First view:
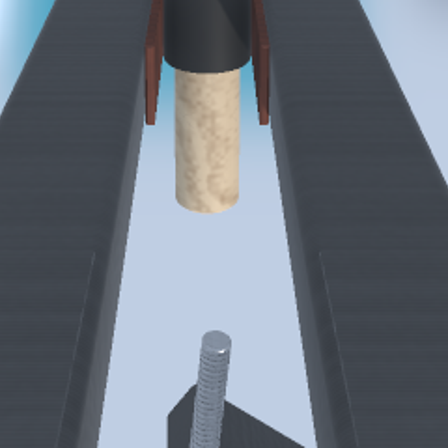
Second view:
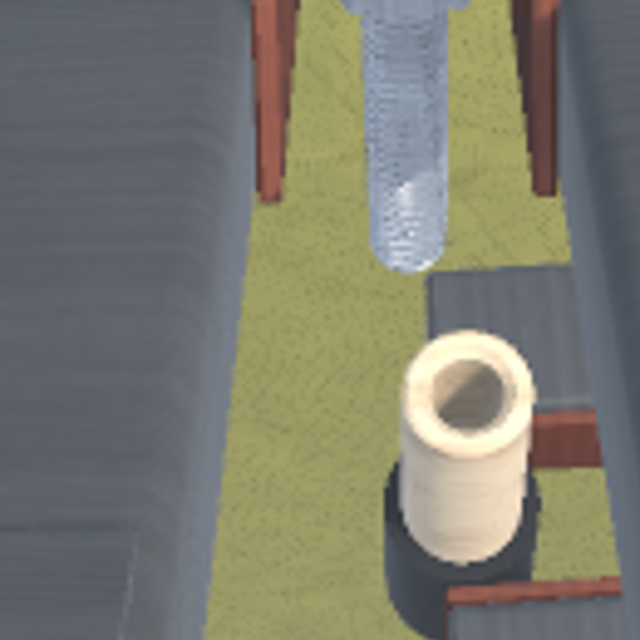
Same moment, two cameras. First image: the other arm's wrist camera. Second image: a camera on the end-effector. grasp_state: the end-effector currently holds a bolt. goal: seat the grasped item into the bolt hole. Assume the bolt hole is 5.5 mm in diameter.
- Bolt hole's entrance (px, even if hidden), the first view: (207,197)
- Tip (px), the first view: (217,339)
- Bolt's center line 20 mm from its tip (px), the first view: (204,441)
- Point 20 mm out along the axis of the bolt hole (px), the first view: (207,312)
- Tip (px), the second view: (408,240)
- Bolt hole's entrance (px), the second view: (467,390)
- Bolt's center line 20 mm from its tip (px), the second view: (404,54)
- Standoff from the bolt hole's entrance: 28.3 mm
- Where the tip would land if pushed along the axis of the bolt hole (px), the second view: (407,414)
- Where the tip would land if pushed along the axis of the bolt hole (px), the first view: (217,182)
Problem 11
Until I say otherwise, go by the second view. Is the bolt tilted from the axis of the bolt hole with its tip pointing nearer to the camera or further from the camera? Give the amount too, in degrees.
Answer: Nearer, 6°
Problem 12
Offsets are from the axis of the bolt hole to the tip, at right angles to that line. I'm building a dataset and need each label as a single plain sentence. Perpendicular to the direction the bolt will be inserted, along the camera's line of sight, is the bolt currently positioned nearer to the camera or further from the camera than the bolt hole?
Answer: It is positioned nearer to the camera.
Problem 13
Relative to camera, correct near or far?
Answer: Far
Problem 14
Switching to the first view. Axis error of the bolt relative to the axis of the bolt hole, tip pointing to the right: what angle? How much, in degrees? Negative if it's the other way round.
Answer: 6
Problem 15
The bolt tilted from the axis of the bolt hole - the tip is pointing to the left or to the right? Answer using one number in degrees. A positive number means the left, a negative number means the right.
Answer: -6
